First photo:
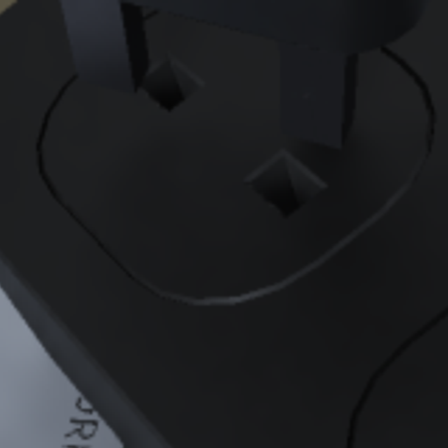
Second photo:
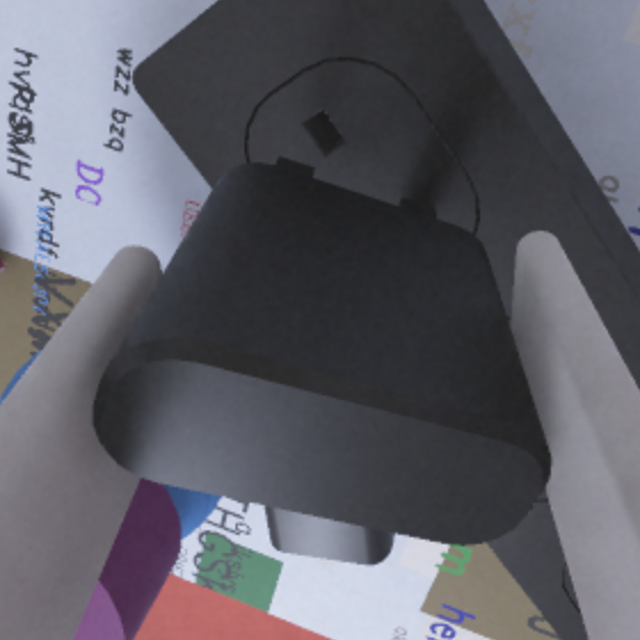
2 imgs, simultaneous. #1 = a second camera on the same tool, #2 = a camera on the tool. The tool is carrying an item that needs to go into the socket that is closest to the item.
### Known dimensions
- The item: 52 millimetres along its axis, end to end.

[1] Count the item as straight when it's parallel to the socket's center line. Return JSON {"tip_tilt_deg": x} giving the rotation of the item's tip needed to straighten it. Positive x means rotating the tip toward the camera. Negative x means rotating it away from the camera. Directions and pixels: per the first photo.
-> {"tip_tilt_deg": 6.0}

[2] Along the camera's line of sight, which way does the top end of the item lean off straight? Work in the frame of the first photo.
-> Toward the camera

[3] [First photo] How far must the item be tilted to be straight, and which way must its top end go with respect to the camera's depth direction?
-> 6.0 degrees, top end away from the camera

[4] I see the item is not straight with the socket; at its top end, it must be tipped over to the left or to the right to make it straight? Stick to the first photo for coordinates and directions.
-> It must be tipped to the left.

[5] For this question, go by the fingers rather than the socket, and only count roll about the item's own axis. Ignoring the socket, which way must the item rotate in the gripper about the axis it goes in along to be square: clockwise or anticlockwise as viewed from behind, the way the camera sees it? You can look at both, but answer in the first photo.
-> anticlockwise

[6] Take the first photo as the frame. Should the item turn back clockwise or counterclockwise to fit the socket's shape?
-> clockwise

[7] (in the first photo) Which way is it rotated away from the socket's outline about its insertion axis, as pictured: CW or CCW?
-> CCW
